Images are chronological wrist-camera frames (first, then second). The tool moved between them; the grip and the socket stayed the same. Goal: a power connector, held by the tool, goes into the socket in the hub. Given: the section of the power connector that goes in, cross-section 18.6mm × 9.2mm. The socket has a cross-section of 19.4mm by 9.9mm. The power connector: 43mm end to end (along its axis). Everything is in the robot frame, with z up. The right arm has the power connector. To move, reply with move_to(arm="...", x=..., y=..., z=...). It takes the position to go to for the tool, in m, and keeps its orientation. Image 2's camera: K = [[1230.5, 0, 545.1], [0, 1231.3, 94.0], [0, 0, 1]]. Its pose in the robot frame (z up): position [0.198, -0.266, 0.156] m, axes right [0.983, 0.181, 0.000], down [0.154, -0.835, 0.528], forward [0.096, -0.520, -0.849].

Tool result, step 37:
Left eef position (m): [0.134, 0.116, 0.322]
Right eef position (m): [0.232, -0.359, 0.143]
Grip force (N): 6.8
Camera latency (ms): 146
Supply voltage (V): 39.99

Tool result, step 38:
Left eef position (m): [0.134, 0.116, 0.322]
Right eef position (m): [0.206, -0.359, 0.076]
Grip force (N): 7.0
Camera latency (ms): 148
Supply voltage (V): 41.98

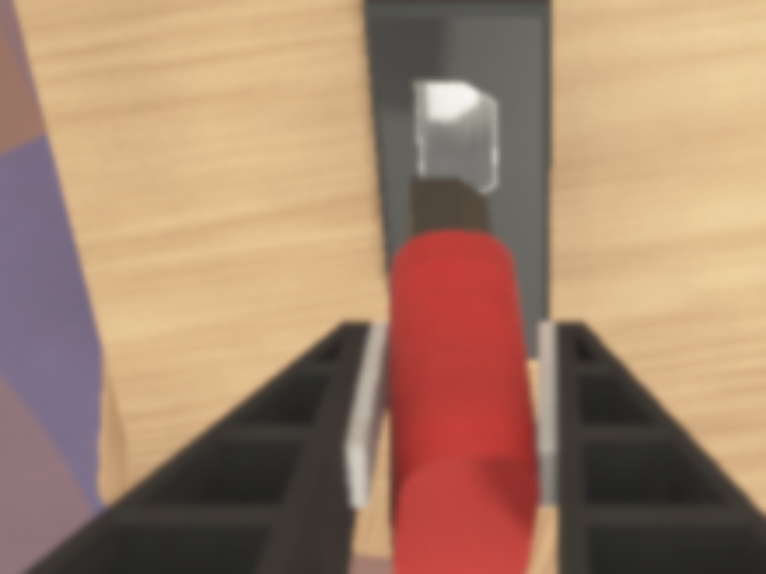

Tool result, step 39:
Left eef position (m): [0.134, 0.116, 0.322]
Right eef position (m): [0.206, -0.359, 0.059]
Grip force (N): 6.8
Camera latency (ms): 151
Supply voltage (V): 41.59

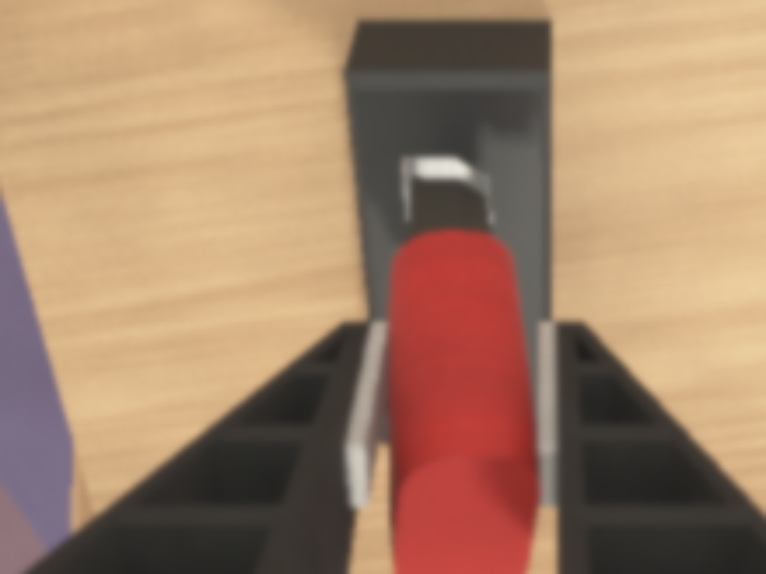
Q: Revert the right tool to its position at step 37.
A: move_to(arm="right", x=0.232, y=-0.359, z=0.143)
